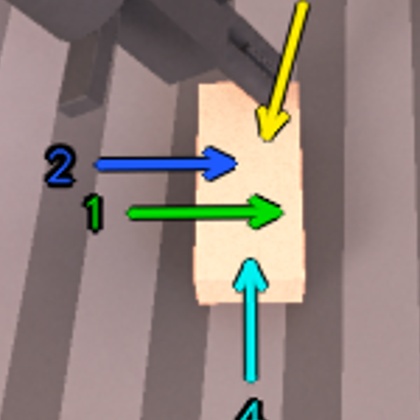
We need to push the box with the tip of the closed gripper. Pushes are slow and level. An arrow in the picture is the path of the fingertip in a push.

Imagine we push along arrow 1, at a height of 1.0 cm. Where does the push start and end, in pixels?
From [132, 213] to [276, 211]

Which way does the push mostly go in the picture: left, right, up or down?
right

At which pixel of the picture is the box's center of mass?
[249, 190]

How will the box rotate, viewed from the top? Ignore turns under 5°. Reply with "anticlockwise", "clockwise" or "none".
anticlockwise
